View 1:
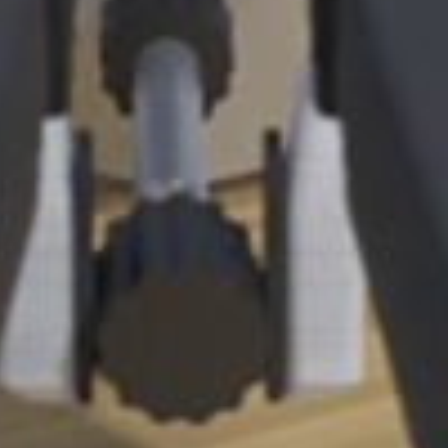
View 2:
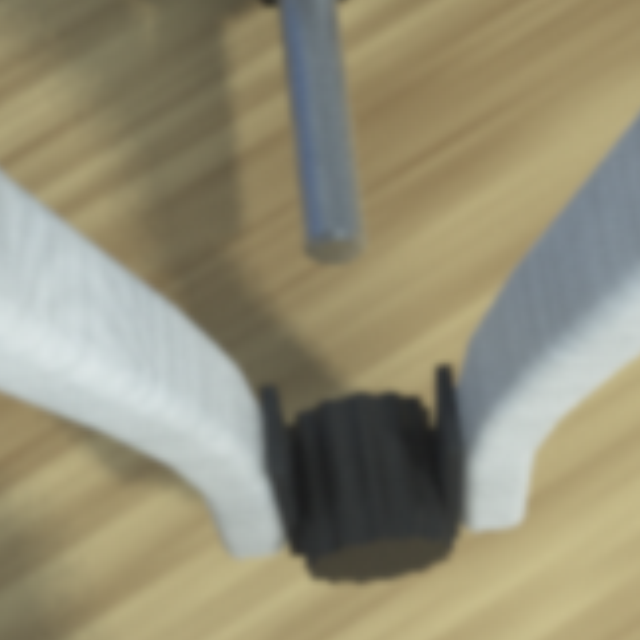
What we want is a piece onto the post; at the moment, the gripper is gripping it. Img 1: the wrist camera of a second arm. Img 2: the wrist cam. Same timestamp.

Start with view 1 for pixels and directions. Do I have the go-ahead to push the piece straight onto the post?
Not yet. Tilt the piece's back end 2° left, pivoting on its leading end. Shift the piece 0.0053 m farther from the camera. Then slide it straight on.
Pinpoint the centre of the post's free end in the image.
(169, 214)
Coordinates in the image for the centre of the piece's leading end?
(174, 268)
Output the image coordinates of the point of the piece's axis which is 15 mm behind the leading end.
(183, 345)
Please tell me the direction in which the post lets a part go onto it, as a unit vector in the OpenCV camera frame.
[-0.02, -0.32, 0.95]
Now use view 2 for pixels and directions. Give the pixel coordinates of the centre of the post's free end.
(336, 252)
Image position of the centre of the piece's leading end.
(357, 421)
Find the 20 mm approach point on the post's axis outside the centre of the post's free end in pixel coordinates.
(355, 417)
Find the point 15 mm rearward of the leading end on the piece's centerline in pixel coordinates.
(379, 557)
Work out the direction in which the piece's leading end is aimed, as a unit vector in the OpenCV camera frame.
[-0.15, -0.95, 0.26]
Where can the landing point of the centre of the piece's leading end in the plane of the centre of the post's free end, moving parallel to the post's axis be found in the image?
(335, 228)
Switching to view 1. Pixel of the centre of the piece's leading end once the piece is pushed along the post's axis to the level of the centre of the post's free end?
(172, 165)
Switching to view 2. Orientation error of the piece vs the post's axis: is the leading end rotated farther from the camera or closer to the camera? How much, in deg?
0°
